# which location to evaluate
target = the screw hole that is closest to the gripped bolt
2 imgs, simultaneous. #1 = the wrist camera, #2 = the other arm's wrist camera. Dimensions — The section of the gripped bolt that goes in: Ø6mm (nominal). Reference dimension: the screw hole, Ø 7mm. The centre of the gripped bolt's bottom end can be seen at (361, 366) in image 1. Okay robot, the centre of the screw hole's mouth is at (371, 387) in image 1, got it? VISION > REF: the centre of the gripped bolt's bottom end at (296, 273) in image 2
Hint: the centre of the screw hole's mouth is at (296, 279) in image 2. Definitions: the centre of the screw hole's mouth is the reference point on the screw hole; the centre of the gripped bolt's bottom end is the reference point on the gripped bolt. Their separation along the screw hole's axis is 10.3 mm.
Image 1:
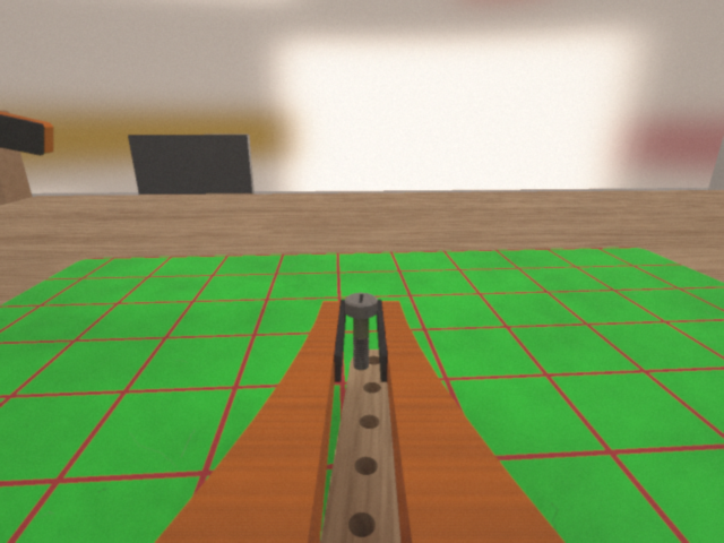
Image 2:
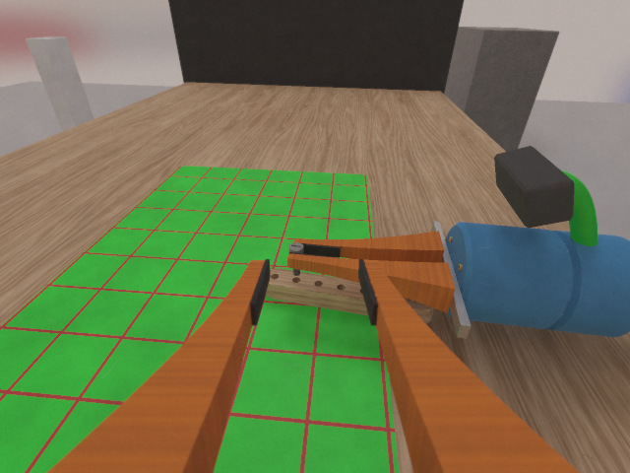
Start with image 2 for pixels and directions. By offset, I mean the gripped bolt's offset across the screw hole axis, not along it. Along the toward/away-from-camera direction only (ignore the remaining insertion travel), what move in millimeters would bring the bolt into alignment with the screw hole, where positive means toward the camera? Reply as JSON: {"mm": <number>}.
{"mm": -4}
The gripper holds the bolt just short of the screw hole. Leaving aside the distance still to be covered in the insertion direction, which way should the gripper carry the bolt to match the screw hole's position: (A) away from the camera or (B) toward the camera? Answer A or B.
A
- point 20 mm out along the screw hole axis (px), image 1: (372, 341)
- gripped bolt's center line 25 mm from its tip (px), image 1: (361, 305)
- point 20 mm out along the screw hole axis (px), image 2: (295, 261)
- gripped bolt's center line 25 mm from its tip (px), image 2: (296, 248)
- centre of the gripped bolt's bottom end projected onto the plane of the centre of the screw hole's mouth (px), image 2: (296, 283)
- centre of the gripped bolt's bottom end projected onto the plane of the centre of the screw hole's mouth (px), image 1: (361, 389)
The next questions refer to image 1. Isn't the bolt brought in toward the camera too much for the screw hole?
Yes
